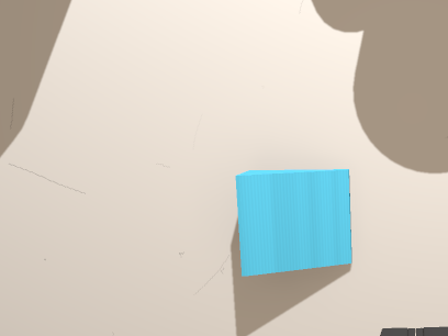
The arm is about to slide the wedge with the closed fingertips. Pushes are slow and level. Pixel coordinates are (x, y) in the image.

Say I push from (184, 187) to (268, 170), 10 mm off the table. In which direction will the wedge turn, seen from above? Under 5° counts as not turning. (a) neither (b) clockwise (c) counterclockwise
b
